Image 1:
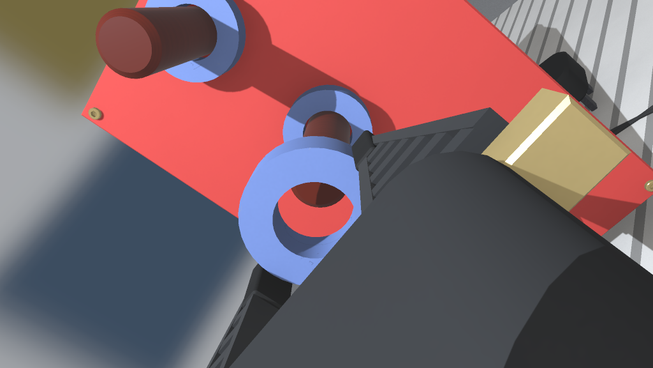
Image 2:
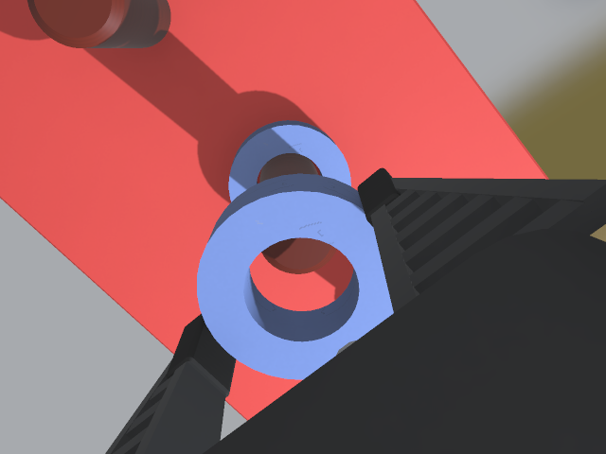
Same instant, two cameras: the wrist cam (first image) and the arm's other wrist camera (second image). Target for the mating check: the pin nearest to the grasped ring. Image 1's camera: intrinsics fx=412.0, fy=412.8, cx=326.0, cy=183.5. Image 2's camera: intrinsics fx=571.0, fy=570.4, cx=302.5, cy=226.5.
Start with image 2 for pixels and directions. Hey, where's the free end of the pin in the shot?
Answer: x=299, y=238
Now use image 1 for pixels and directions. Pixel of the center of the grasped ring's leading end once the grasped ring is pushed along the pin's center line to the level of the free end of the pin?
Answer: x=319, y=181
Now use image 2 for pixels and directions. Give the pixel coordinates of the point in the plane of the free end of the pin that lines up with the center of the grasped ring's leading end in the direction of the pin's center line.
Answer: x=297, y=240
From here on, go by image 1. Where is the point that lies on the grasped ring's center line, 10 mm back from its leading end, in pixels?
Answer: x=314, y=218
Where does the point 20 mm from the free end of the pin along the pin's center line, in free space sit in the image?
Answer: x=313, y=213
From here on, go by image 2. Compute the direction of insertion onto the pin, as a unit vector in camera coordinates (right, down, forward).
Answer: [-0.06, -0.30, 0.95]
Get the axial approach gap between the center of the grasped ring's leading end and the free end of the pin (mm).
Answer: 15 mm
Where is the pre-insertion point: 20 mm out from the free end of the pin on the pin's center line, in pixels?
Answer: x=305, y=272
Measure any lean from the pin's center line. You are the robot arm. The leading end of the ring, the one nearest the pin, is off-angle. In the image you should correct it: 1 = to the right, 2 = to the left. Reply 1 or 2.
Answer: 2
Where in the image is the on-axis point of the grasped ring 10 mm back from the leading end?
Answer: x=301, y=287
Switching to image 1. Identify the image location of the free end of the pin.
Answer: x=318, y=183
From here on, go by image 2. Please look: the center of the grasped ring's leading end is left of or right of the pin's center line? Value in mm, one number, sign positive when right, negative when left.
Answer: 0
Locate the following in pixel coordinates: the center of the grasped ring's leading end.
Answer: x=301, y=264
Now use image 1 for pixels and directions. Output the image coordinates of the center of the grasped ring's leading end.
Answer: x=315, y=203
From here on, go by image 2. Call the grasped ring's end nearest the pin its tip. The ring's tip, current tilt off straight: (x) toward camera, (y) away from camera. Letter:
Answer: x
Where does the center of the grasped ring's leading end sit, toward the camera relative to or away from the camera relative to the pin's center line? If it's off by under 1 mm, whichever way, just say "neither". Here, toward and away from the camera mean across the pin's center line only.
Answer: neither
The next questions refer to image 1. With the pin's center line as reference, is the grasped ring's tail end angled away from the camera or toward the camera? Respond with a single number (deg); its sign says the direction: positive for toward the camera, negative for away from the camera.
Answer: 4
